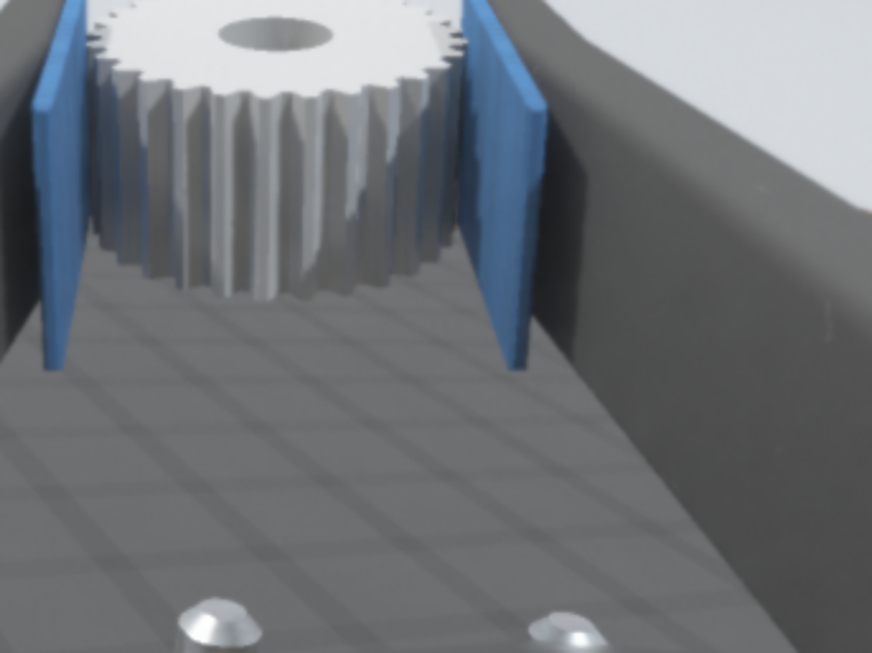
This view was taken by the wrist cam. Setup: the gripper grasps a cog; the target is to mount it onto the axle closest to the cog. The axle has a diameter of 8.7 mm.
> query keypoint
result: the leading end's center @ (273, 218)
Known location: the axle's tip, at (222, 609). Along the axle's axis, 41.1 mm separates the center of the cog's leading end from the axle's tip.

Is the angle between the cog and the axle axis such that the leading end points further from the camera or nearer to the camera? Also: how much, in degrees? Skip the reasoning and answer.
Further, 13 degrees
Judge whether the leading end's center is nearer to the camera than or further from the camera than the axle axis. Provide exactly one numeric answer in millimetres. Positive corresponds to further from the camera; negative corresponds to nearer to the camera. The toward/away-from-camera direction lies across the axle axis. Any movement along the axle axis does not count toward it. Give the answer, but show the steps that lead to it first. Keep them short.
Leading end at (273, 218), axle at (222, 609)
Gap along the axis ≈ 41.1 mm
Pushed straight on, it lands at (213, 597)
Its miss has a component of 10.1 px further from the camera
Scale that way ≈ 4.21 px/mm
Offset = 10.1 / 4.21 = 2.4 mm
Final answer: 2.4
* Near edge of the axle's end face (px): (221, 620)
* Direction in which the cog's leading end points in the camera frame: [0.00, 0.94, 0.34]
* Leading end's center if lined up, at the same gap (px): (284, 225)
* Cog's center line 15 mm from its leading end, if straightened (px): (296, 73)
